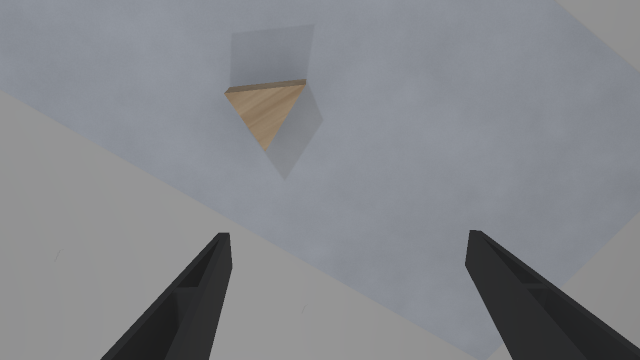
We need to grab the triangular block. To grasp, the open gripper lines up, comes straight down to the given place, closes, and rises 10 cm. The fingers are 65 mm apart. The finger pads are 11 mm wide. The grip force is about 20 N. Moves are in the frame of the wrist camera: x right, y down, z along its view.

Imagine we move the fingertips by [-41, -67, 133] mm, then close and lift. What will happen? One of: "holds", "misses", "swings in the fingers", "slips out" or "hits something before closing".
holds
